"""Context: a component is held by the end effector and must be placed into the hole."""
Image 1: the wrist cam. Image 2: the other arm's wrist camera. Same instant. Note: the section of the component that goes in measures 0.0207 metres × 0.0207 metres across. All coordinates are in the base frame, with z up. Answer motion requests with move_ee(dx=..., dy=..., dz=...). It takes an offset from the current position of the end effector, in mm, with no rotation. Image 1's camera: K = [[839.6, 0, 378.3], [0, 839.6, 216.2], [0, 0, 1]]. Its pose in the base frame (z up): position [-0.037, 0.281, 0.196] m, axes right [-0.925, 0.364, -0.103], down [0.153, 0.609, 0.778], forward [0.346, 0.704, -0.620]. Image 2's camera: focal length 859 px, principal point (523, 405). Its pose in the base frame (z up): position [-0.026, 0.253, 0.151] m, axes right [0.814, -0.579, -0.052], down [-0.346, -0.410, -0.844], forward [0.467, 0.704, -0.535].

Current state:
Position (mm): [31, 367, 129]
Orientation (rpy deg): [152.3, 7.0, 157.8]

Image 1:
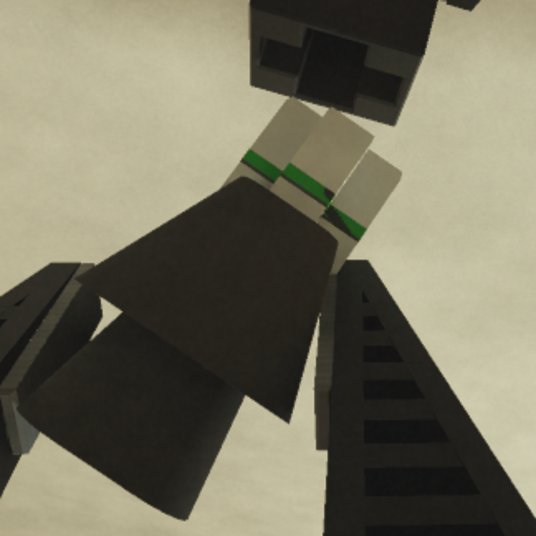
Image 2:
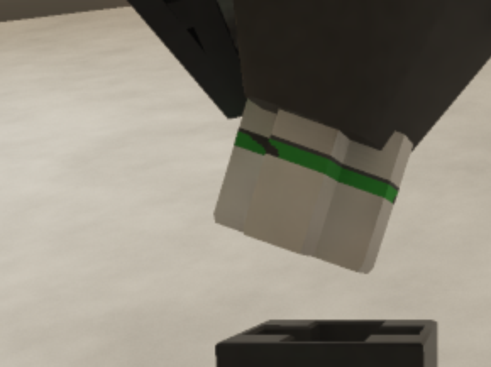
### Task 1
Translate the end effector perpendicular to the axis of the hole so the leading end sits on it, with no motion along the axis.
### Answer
move_ee(dx=5, dy=-2, dz=-1)

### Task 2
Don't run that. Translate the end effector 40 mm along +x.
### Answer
move_ee(dx=40, dy=0, dz=0)
